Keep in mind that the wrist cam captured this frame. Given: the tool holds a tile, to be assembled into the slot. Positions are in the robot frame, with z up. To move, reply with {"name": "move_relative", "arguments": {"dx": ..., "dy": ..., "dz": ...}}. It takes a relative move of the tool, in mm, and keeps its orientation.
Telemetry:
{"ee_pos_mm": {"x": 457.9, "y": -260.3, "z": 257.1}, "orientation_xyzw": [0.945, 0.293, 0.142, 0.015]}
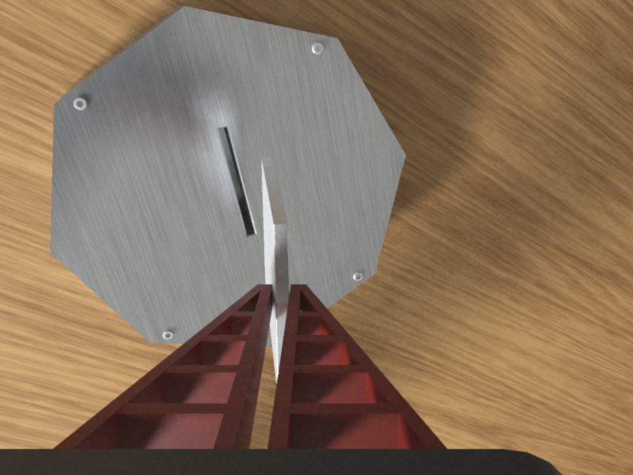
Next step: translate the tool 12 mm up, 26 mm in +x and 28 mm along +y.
{"name": "move_relative", "arguments": {"dx": 26.0, "dy": 28.0, "dz": 12.0}}
